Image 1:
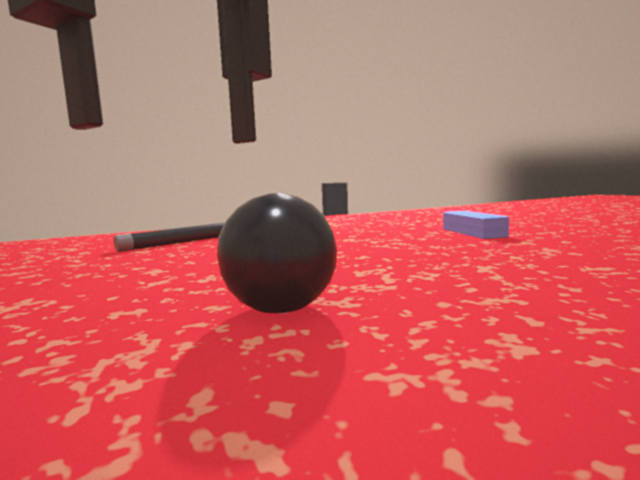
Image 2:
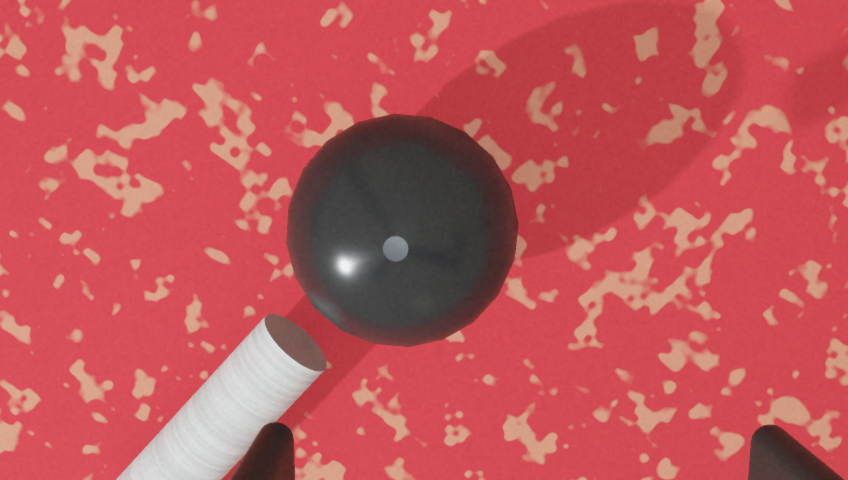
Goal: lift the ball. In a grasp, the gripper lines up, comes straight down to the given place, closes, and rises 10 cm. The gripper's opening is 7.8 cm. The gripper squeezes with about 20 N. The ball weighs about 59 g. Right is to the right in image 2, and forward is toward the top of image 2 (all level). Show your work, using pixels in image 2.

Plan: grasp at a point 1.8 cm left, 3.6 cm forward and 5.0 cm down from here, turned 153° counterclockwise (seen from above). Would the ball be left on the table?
Open fingertips: [275, 146] and [563, 292]
Their height above the table: 3.4 cm
Way in: clear.
The fingers overlap it by 2.3 cm from their tips.
Width at the pads: 5.4 cm
Once gripped, the pads press on it about 10° from head-on.
Weight: about 59 g
Center of mass: [402, 230], 0.5 cm horizontally from the middle of where it's gripped
The pads can hold that.
Answer: No.
